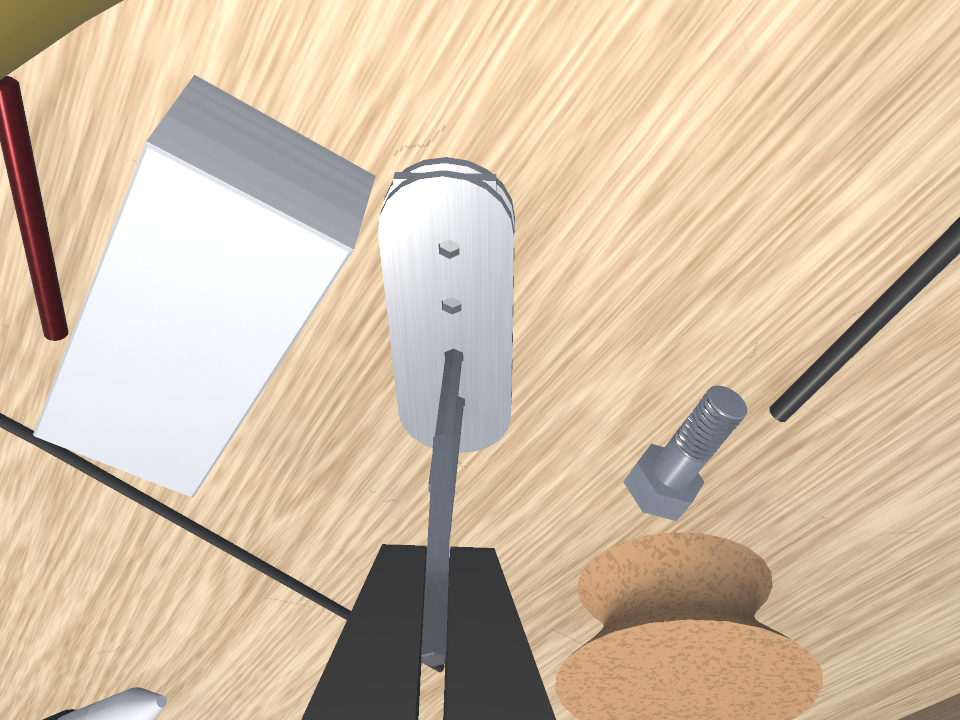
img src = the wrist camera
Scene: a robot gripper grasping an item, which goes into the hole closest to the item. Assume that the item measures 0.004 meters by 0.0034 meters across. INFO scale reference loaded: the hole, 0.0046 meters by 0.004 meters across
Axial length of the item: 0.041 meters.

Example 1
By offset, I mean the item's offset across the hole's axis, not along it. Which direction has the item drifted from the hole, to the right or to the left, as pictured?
It has drifted to the right.
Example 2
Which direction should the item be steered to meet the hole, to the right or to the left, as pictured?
It should be steered to the left.
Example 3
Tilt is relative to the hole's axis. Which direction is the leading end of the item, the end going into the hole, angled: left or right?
left
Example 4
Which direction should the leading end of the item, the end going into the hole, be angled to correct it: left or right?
right
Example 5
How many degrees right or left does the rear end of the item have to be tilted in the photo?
3.4° left.
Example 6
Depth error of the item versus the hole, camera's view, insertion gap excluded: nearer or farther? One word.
farther
